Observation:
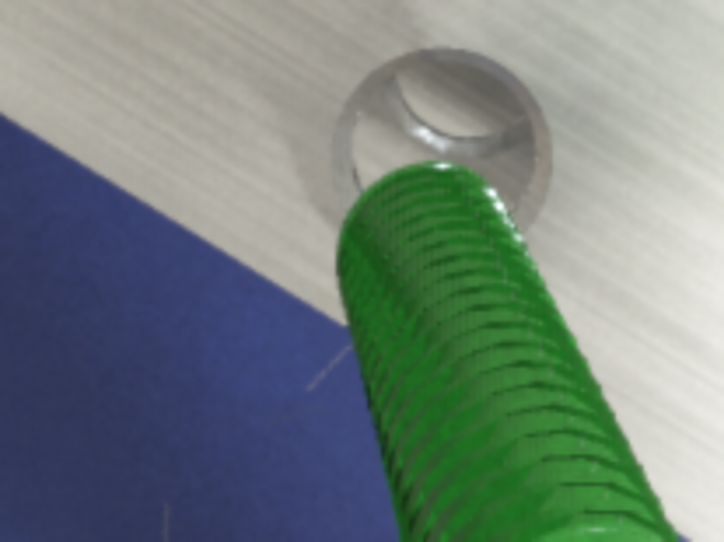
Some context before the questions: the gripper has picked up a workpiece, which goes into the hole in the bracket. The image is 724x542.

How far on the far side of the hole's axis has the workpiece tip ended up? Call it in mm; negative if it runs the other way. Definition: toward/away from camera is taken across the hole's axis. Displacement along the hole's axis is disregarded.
7
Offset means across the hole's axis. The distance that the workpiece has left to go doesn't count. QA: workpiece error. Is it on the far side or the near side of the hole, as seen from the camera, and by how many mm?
Far side, 7 mm
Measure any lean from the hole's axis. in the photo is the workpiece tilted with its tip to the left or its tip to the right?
left
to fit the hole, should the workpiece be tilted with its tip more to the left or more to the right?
right
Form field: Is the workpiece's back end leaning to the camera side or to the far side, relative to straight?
The back end leans 2° to the far side.
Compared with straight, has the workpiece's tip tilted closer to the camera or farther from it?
Closer to the camera.
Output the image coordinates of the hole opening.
(441, 159)
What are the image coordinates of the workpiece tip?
(423, 244)
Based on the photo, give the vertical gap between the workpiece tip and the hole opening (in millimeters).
8 mm
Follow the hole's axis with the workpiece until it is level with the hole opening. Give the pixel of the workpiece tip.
(430, 218)
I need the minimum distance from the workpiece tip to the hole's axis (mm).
7 mm
